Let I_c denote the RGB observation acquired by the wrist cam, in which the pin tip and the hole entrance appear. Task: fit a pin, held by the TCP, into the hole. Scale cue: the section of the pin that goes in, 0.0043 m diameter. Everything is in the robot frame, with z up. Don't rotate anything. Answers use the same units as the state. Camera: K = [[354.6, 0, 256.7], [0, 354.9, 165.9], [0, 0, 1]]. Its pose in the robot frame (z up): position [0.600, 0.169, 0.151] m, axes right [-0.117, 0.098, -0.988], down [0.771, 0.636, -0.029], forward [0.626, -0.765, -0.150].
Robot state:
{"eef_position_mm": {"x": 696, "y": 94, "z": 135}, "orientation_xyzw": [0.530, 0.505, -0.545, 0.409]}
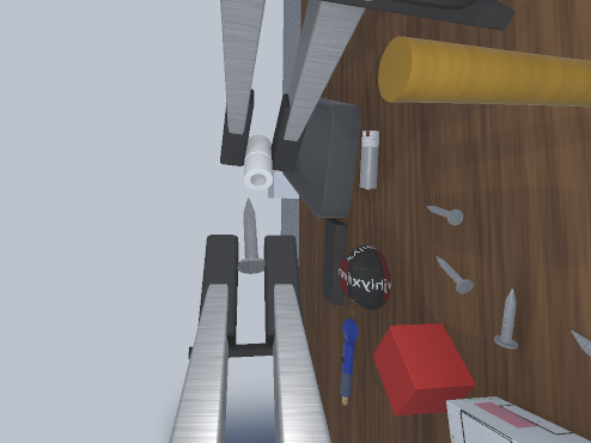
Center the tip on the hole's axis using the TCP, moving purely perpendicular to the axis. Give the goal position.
{"x": 696, "y": 94, "z": 131}
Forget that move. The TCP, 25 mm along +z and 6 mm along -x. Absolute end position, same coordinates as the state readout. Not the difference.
{"x": 690, "y": 94, "z": 160}
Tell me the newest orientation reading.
[0.530, 0.505, -0.545, 0.409]
